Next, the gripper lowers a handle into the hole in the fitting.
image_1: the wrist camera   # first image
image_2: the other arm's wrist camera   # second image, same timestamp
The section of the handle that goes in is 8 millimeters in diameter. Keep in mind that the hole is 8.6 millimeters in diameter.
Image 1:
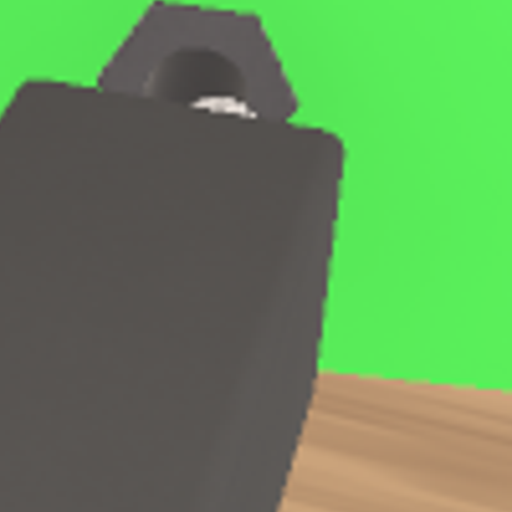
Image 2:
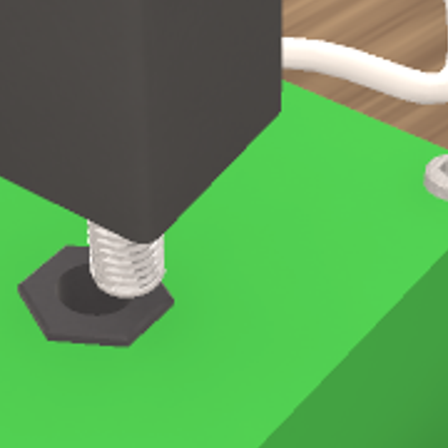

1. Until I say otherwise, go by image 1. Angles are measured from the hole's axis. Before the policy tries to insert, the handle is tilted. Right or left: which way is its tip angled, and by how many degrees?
Right, 7 degrees

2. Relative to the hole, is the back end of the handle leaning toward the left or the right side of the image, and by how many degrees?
Toward the left side, 7 degrees

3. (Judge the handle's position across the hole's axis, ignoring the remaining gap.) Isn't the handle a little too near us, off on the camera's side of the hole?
No

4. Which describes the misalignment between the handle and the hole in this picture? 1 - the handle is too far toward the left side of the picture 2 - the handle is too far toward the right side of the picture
2
